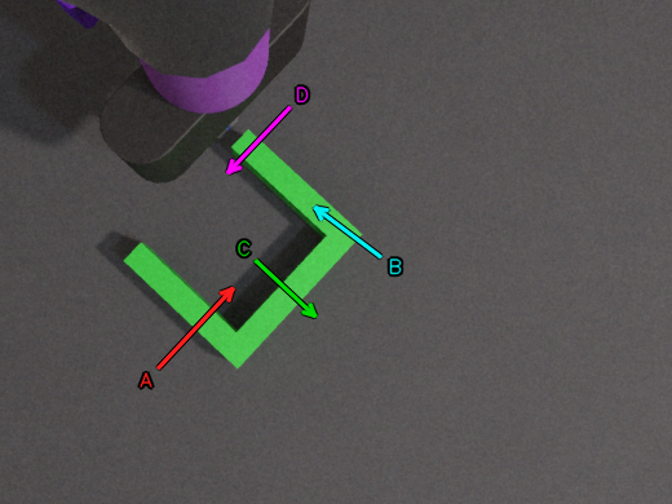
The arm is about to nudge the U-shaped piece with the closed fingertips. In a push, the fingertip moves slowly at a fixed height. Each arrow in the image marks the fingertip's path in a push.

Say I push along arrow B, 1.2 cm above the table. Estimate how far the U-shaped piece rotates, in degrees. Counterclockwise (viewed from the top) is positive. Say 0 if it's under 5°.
20

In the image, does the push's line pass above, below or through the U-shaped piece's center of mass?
Above it

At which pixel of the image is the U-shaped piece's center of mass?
(257, 261)

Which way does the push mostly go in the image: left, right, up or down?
left

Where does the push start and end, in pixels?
From (379, 256) to (315, 208)
